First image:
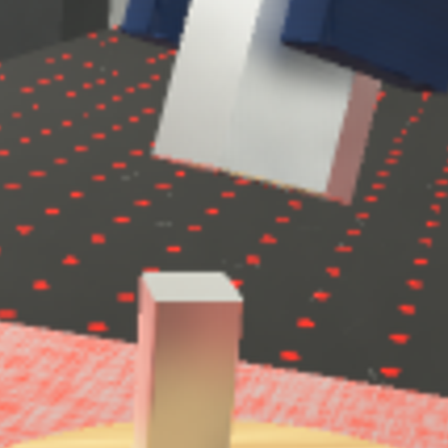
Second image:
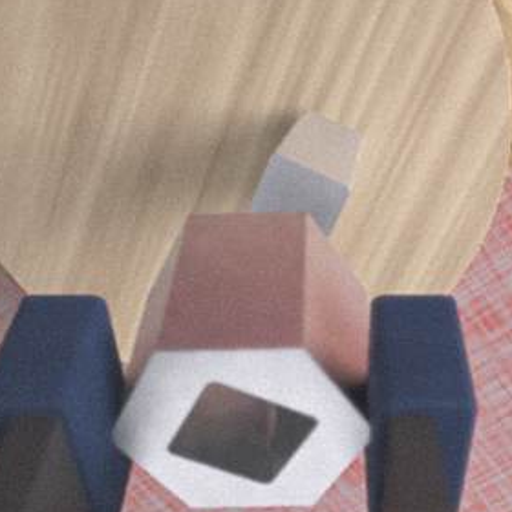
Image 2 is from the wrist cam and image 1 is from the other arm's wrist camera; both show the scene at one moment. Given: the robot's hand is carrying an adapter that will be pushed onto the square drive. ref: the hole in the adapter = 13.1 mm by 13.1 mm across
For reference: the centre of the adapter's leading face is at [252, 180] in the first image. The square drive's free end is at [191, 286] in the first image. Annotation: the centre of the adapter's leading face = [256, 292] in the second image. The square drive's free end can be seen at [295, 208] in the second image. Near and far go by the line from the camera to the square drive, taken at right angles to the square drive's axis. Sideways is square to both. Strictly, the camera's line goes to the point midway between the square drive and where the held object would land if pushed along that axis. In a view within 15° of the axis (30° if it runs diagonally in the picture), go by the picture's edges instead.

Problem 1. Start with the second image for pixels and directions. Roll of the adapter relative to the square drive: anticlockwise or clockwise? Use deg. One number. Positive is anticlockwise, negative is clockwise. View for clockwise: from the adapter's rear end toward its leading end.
-5

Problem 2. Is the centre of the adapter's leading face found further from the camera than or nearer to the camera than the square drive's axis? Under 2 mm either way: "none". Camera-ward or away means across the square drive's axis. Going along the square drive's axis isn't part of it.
Further

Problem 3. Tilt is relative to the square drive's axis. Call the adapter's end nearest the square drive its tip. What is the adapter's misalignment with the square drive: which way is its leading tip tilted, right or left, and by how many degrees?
Left, 12 degrees

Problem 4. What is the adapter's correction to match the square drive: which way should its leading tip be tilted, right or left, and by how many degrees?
Right, 12 degrees

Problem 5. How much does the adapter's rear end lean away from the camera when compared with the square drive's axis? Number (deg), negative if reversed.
12

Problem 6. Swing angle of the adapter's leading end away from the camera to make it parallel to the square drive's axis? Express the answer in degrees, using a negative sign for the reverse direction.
12

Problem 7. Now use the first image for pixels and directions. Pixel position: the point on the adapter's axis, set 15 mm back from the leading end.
[278, 77]

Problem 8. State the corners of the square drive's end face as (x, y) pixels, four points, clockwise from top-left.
[140, 273], [224, 272], [244, 301], [154, 301]

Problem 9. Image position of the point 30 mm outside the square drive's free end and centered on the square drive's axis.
[208, 78]

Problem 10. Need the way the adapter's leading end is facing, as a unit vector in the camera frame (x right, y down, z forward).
[-0.24, 0.96, 0.17]

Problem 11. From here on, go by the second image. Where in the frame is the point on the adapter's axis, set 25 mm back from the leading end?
[241, 434]

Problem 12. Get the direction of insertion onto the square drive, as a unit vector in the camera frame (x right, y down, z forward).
[0.10, -0.42, 0.90]

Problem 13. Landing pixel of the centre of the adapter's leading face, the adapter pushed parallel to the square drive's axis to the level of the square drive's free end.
[275, 252]

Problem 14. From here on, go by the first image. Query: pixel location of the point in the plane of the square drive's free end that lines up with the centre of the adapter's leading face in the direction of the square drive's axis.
[242, 286]
